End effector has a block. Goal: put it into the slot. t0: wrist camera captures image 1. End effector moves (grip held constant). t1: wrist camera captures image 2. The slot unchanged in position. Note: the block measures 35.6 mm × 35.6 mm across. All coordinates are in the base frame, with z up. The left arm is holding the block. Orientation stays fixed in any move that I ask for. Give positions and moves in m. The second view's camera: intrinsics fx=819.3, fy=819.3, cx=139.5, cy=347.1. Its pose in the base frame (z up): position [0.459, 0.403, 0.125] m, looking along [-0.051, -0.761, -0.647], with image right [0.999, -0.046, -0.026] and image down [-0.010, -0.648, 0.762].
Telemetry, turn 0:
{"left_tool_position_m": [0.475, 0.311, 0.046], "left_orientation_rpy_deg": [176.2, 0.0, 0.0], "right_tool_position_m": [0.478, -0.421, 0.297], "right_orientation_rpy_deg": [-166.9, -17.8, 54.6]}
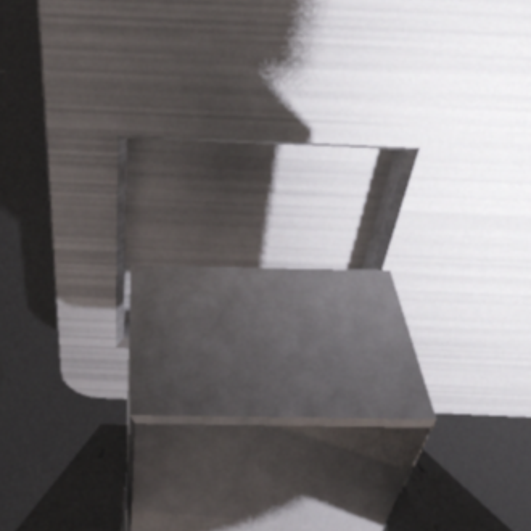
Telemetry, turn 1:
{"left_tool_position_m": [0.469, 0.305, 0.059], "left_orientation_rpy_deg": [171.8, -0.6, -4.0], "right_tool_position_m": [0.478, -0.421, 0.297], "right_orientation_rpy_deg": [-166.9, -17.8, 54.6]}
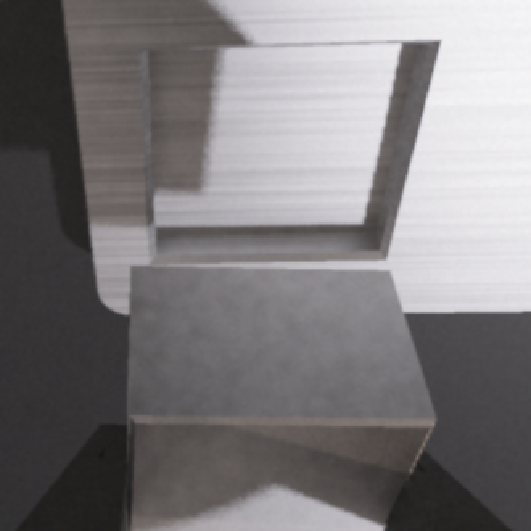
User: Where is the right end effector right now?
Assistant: [0.478, -0.421, 0.297]

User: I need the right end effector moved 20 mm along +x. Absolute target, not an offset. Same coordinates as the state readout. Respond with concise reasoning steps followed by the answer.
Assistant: Now at [0.478, -0.421, 0.297]
Move by [0.020, 0.000, 0.000]
x: 0.478 + 0.020 = 0.498
y: -0.421 + 0.000 = -0.421
z: 0.297 + 0.000 = 0.297
Answer: [0.498, -0.421, 0.297]

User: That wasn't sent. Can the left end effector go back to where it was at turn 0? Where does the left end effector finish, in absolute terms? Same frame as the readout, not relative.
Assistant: [0.475, 0.311, 0.046]

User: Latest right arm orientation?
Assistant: [-166.9, -17.8, 54.6]
